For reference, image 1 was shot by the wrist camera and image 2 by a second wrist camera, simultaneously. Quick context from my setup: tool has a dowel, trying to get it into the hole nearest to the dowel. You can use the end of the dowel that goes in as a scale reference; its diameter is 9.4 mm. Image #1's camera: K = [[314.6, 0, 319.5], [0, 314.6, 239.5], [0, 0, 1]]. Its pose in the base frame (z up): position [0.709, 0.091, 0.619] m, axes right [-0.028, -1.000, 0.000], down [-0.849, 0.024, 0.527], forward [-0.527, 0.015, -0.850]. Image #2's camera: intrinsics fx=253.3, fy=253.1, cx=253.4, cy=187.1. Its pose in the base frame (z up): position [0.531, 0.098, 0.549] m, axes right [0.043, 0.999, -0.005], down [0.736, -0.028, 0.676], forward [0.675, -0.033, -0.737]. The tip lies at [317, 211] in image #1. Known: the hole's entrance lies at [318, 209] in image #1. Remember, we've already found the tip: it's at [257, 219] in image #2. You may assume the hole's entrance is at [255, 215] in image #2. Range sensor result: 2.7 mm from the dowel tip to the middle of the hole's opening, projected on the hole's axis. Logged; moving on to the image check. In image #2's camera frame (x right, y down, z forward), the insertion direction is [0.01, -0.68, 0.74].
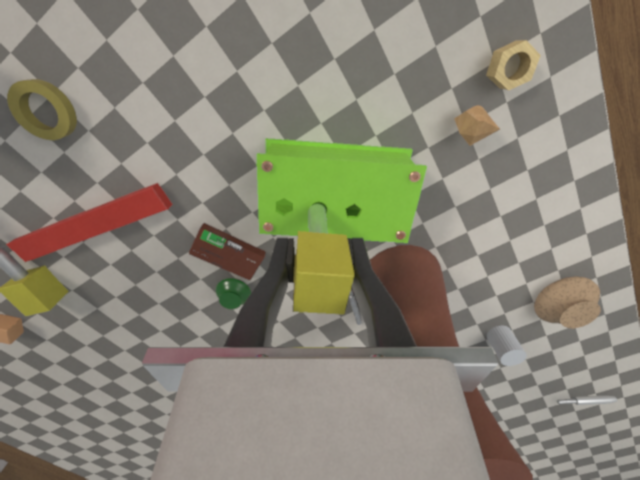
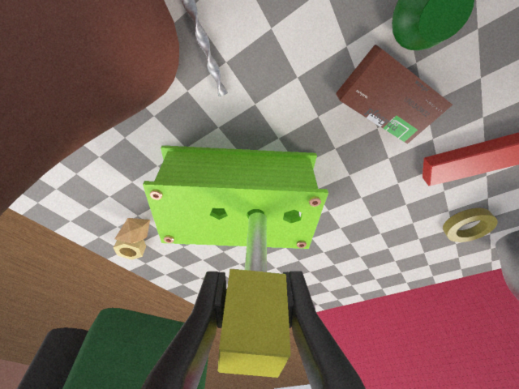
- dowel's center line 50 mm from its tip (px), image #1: [320, 271]
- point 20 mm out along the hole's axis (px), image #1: [318, 227]
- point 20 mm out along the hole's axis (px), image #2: [255, 247]
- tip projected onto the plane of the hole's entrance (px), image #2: [257, 215]
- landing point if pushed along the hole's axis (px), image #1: [317, 209]
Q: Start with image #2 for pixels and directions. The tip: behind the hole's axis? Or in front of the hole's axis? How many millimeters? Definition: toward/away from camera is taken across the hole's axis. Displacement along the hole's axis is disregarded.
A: 0.0 mm
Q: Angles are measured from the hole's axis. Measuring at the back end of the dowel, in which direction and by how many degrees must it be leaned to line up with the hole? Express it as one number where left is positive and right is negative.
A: -2°
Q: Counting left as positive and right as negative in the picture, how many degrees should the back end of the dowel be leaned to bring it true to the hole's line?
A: -2°
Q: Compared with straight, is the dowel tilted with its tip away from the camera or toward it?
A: It's tilted with its tip away from the camera.
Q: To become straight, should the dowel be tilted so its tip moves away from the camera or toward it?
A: It should be tilted so its tip moves toward the camera.
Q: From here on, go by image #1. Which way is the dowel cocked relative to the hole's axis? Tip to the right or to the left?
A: left
